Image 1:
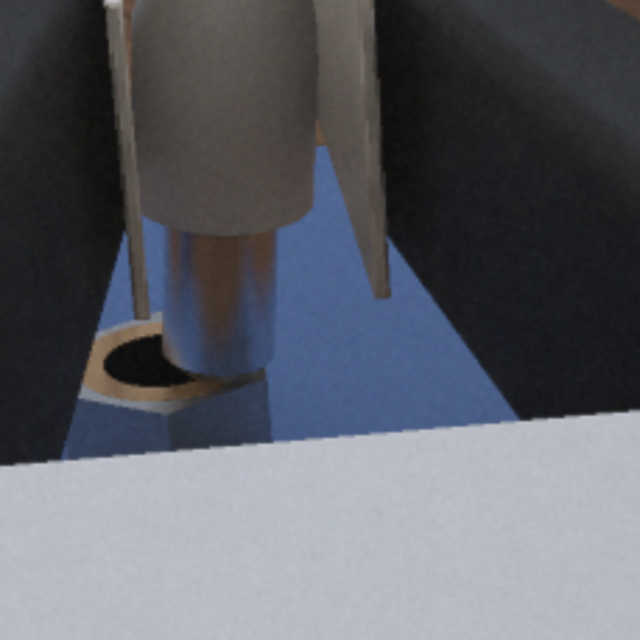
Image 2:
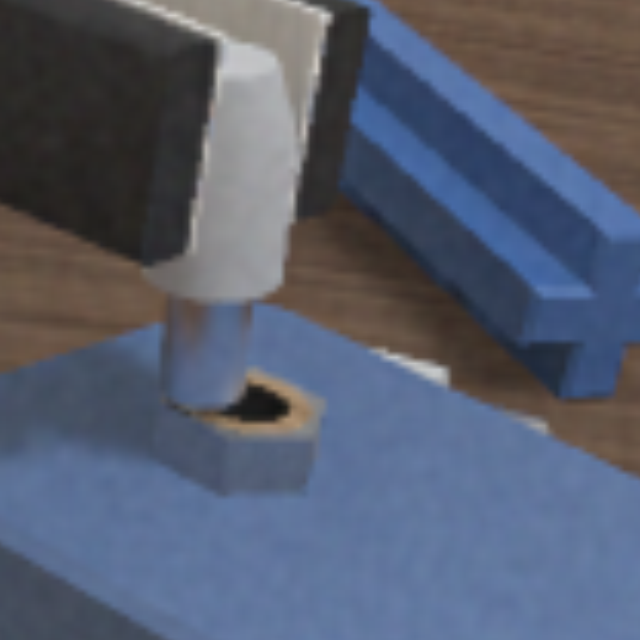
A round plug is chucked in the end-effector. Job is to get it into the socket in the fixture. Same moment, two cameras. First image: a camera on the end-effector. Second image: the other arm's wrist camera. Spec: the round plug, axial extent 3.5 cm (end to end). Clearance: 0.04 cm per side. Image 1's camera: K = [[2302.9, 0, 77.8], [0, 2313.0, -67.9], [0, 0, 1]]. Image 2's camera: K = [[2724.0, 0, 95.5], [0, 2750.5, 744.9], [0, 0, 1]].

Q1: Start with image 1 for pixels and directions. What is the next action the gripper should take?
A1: Swing the round plug's tail end 5.3° left, pivoting on its lower end. Shift the round plug 4 mm left and 2 mm to the far side. Then push it straight in.
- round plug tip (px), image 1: [218, 364]
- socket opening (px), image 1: [162, 360]
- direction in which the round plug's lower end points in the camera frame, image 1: [0.00, 0.96, 0.29]
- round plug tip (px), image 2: [200, 398]
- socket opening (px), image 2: [244, 402]
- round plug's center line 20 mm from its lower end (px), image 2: [216, 213]
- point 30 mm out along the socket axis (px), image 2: [296, 116]
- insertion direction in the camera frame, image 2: [-0.14, 0.84, 0.52]
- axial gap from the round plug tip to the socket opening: 0 mm
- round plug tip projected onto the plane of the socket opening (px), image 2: [199, 402]
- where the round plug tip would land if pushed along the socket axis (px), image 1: [218, 369]
